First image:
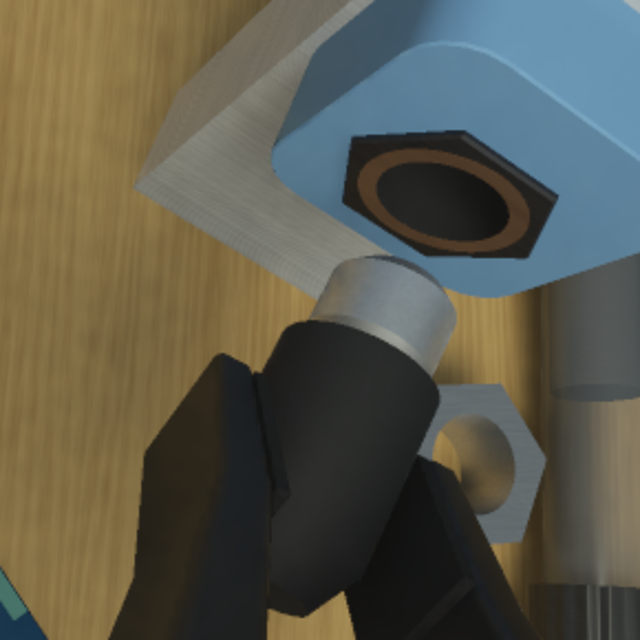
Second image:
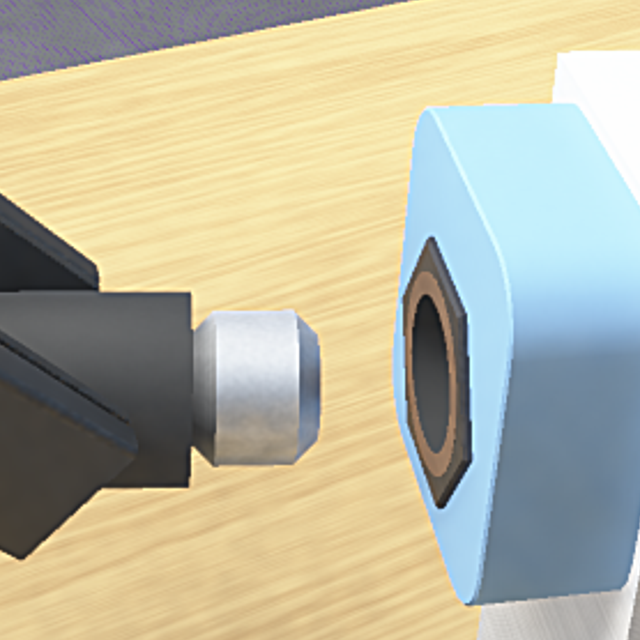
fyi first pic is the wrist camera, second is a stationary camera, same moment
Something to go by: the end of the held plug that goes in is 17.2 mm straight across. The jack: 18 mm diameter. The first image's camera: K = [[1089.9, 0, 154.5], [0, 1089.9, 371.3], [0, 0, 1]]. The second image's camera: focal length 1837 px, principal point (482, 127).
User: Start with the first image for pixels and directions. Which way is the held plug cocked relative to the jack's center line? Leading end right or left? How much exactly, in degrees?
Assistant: Right, 5°
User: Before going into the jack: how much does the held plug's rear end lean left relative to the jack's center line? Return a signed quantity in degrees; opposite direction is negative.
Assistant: 5
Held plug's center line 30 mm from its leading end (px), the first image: (306, 479)
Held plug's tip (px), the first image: (400, 283)
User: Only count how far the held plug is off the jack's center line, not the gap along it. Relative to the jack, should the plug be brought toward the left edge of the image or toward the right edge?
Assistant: It should be brought toward the right edge.
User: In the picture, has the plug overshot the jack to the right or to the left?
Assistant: It has overshot to the left.
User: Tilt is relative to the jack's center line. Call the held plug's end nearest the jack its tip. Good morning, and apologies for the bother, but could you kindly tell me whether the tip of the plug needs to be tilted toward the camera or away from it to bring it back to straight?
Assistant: Toward
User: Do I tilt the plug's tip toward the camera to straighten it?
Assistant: Yes.
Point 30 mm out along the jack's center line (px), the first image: (371, 399)
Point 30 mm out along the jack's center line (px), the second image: (163, 392)
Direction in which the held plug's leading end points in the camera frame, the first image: [0.46, -0.82, 0.34]
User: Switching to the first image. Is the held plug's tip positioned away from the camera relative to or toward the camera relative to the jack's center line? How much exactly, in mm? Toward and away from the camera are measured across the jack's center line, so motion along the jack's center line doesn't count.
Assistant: Away, 1 mm
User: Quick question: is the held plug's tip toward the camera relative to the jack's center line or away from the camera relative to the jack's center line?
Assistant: Away
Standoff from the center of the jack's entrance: 13 mm
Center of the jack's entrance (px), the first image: (441, 203)
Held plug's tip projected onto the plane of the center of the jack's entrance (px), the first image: (429, 203)
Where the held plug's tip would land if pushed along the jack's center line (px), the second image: (427, 378)
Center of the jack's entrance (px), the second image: (430, 373)
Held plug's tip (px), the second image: (316, 386)
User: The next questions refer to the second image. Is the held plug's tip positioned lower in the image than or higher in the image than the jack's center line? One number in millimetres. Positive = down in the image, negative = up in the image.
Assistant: 1
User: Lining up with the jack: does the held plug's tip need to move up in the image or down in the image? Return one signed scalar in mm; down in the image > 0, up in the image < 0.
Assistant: -1
